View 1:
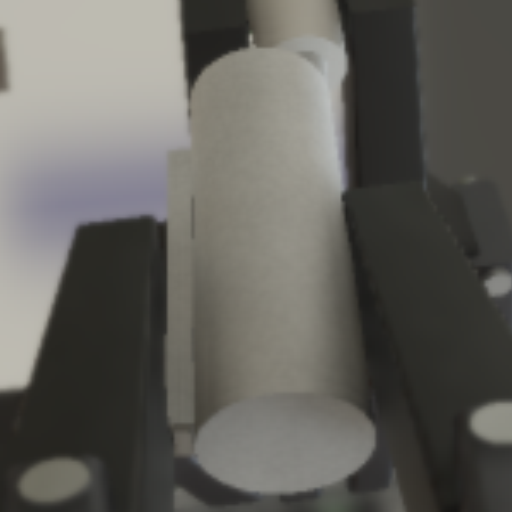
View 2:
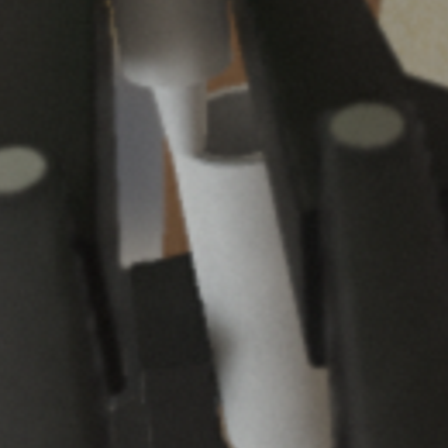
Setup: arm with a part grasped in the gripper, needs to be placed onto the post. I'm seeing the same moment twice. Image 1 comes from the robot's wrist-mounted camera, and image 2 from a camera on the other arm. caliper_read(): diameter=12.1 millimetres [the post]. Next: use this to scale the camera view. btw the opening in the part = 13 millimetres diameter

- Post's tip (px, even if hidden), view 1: (313,122)
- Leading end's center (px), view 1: (259,101)
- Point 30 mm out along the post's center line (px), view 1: (352,329)
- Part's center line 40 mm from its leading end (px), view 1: (280,381)
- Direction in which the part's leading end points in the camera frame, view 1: [-0.05, -0.75, 0.67]
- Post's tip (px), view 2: (188,146)
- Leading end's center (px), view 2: (242,121)
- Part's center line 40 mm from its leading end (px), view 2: (283,383)
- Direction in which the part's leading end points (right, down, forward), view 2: [-0.15, -0.89, -0.42]
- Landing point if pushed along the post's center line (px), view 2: (241,114)
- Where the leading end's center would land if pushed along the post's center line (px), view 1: (259,96)
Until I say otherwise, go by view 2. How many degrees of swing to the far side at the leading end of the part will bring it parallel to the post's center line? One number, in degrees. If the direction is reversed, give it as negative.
5
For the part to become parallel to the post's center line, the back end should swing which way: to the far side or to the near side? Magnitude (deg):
Near side, 5°
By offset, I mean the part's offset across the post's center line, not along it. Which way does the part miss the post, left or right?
right
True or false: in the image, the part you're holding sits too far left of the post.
False
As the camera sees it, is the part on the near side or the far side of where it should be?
the far side
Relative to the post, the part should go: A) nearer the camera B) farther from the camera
A
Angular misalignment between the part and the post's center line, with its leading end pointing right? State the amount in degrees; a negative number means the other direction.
-3
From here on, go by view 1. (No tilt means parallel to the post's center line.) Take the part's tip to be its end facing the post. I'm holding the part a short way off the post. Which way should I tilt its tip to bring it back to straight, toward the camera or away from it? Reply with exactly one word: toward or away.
toward
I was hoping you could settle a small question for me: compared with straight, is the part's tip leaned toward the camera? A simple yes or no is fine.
No
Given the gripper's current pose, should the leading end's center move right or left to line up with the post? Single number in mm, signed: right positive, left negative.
6
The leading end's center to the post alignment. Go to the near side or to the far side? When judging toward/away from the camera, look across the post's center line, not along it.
Far side
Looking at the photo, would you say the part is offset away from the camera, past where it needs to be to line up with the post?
No
